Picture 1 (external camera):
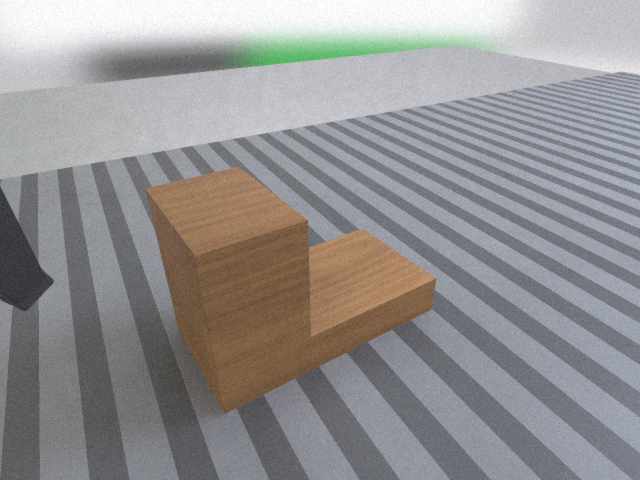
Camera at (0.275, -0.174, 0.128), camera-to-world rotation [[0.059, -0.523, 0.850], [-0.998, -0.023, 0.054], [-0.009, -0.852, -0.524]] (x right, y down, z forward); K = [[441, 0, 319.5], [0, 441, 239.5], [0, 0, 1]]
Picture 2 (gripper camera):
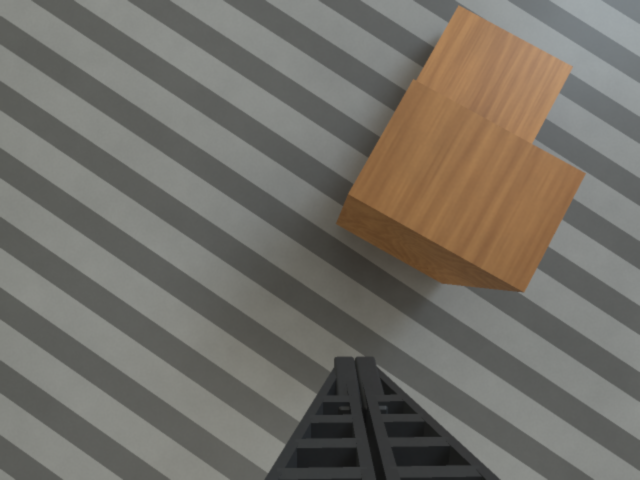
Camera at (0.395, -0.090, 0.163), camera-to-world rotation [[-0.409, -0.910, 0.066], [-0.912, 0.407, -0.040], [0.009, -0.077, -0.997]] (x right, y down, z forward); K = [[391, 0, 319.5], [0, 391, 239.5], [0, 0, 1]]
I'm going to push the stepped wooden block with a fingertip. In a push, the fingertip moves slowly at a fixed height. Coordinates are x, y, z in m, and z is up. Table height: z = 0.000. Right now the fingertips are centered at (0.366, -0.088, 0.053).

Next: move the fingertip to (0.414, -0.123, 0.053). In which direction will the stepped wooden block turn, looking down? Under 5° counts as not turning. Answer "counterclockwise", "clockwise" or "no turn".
clockwise

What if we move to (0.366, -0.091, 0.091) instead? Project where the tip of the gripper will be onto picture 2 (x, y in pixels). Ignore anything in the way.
(391, 419)

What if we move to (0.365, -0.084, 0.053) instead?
(343, 382)

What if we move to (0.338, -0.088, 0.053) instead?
(397, 470)
